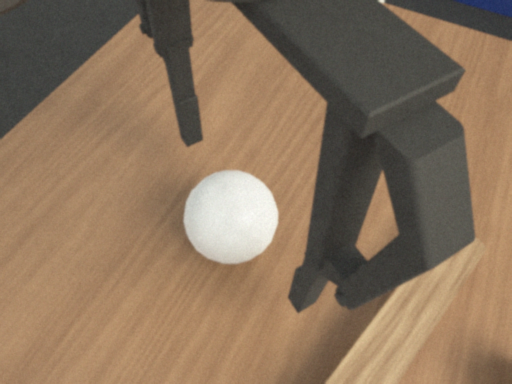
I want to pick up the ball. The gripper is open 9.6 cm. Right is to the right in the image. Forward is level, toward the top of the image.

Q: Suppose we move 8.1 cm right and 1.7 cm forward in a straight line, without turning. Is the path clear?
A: Yes
